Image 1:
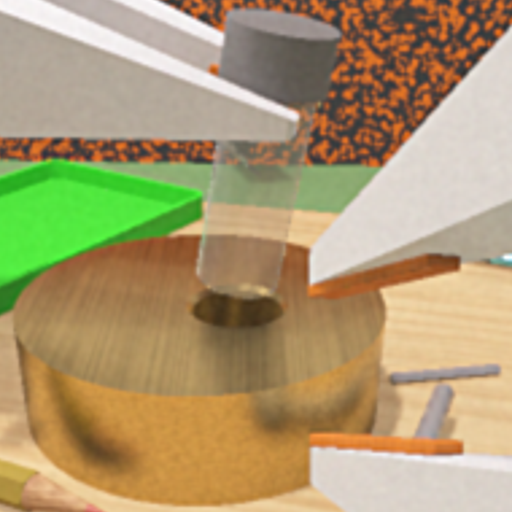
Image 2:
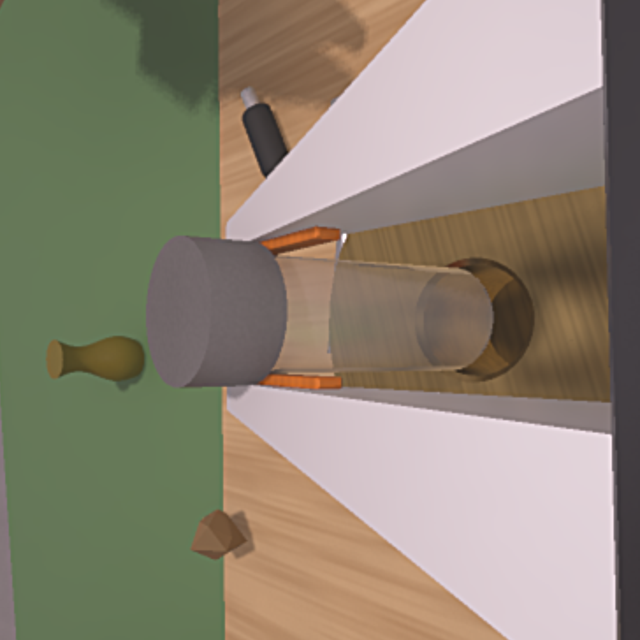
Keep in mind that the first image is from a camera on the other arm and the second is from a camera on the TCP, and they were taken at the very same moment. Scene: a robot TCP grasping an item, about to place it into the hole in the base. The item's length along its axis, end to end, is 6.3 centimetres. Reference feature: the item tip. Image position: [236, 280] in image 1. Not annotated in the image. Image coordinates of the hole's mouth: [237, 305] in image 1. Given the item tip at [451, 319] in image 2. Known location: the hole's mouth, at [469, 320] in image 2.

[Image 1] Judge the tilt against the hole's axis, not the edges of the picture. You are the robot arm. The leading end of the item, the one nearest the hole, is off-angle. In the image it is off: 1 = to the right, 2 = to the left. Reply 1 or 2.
2
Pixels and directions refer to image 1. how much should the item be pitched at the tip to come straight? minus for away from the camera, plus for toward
+3°
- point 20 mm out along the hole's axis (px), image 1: [237, 232]
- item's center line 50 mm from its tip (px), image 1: [272, 85]
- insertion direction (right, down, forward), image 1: [0.01, 0.86, 0.51]
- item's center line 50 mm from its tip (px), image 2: [243, 313]
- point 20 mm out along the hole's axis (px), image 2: [412, 317]
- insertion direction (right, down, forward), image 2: [0.83, 0.02, 0.56]
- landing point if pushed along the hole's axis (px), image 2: [470, 320]
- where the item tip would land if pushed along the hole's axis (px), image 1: [236, 305]
